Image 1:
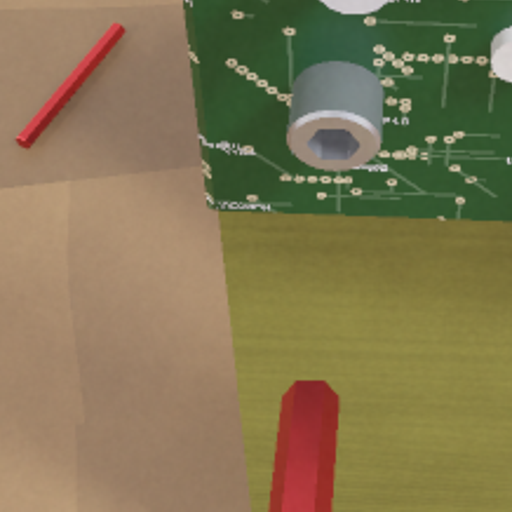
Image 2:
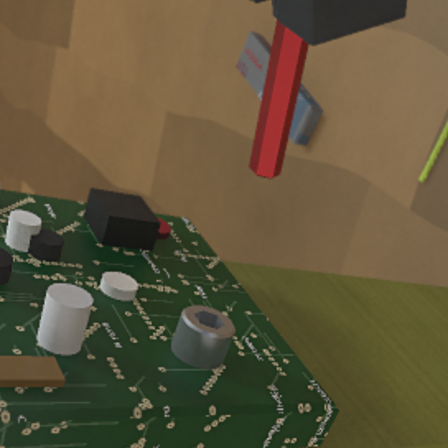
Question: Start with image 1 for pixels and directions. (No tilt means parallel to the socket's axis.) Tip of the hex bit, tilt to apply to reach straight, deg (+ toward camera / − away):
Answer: 10°
